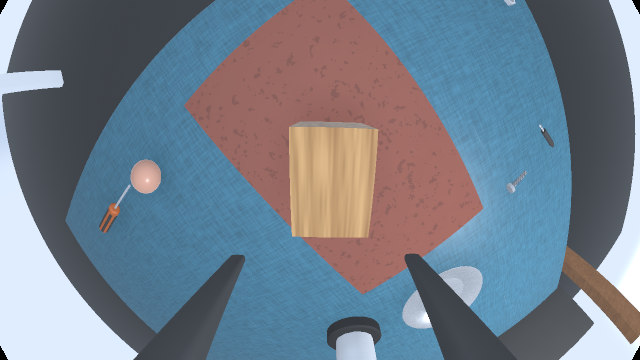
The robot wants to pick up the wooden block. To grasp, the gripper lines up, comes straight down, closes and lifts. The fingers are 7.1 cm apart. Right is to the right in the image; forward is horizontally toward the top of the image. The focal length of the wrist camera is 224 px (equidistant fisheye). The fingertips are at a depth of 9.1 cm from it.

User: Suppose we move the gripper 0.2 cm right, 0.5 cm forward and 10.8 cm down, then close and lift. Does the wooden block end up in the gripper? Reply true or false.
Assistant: true
